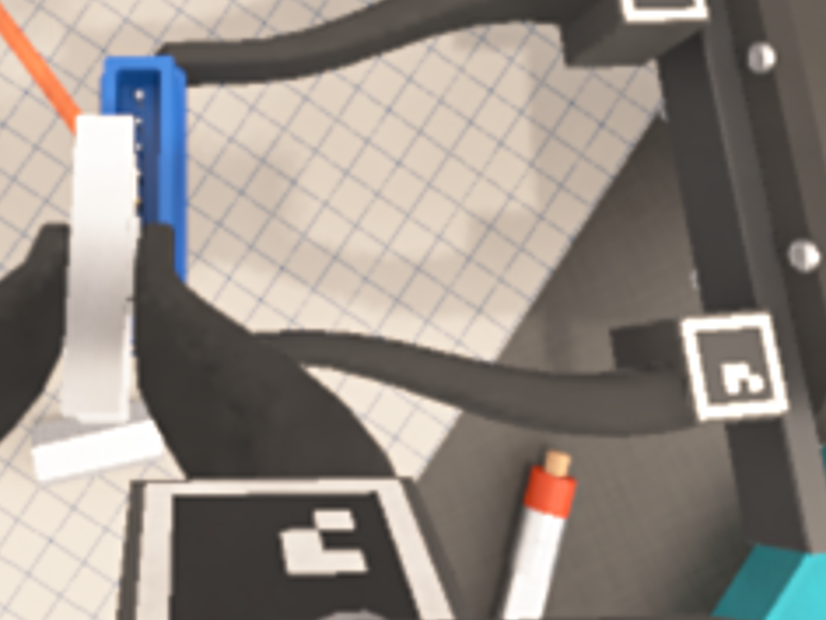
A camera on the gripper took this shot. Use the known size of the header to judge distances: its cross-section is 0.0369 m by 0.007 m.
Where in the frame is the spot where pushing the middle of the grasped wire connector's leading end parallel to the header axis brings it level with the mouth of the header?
(110, 293)
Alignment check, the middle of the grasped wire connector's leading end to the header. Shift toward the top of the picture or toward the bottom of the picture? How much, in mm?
16.4 mm up
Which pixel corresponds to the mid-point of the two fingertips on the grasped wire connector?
(108, 266)
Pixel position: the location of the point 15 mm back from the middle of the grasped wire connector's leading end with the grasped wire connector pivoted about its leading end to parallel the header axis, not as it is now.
(97, 277)
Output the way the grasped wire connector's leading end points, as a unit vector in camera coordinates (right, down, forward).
[-0.06, 0.35, 0.94]
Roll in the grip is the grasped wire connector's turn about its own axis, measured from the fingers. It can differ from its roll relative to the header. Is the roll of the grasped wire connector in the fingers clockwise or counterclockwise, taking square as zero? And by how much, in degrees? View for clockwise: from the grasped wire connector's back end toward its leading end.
1° clockwise
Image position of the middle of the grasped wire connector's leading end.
(109, 291)
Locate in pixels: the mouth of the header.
(136, 184)
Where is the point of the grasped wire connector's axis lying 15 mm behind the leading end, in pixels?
(101, 267)
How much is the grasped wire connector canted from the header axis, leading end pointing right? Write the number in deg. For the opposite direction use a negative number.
-2
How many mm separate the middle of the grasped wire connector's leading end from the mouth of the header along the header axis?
Can't tell exactly from nearly end-on: roughly 0 to 12 mm. A side view would help.
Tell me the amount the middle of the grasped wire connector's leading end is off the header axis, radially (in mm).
16.7
